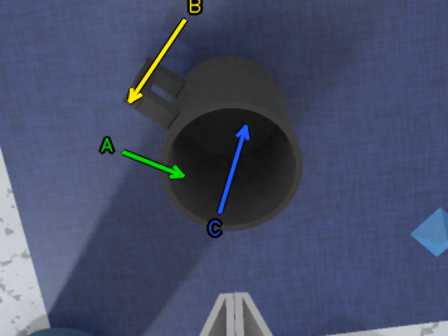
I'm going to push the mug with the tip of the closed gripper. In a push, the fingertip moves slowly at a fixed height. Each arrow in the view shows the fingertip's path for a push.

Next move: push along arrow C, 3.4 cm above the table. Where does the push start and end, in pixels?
From (219, 212) to (245, 127)

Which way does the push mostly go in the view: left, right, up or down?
up

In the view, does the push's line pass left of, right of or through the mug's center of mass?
Right of it

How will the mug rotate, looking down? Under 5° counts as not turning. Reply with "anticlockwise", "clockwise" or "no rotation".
anticlockwise
